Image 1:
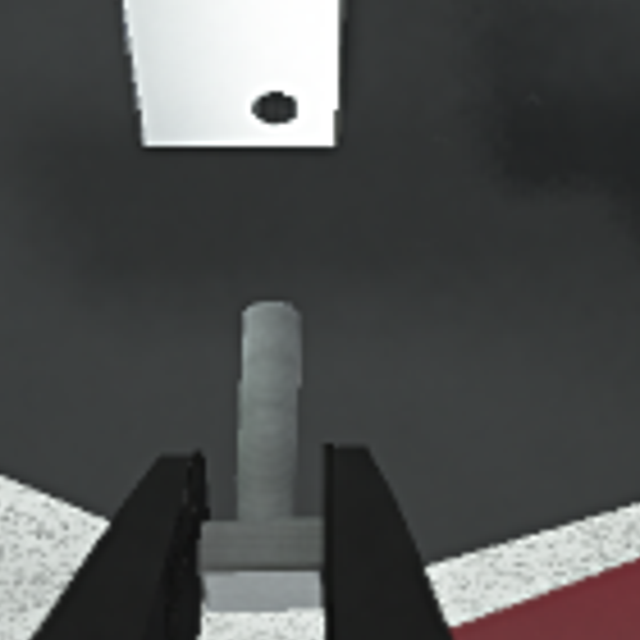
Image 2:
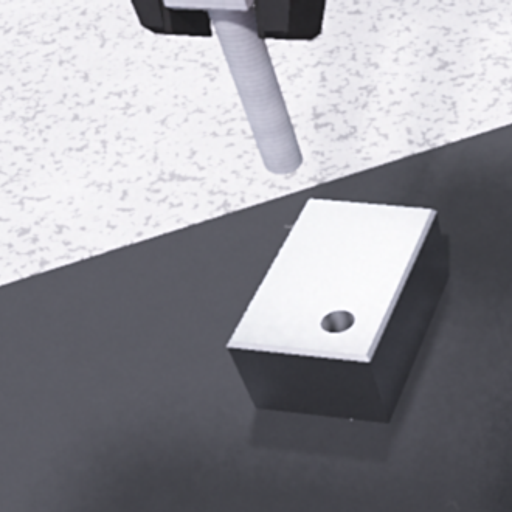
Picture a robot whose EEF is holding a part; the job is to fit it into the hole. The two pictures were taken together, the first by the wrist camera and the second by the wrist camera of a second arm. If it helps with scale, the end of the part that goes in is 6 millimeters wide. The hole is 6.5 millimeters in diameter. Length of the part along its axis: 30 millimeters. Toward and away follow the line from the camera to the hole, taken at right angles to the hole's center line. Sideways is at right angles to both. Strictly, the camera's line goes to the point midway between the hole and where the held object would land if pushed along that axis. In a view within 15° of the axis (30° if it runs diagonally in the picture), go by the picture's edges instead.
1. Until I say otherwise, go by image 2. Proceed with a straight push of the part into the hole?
Yes. It's lined up and straight, so slide it straight in.
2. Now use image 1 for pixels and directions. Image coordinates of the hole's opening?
(275, 108)
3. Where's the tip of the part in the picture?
(271, 313)
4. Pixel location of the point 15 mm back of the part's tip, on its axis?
(268, 441)
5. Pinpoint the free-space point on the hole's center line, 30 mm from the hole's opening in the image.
(271, 306)
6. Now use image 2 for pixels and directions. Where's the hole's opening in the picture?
(337, 321)
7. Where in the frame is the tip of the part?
(284, 164)
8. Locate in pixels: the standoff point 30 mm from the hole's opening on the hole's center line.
(286, 169)
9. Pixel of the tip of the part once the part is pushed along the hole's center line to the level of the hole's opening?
(337, 322)
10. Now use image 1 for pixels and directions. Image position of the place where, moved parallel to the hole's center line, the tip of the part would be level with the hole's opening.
(275, 109)
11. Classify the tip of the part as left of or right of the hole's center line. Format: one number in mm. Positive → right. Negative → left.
0.0
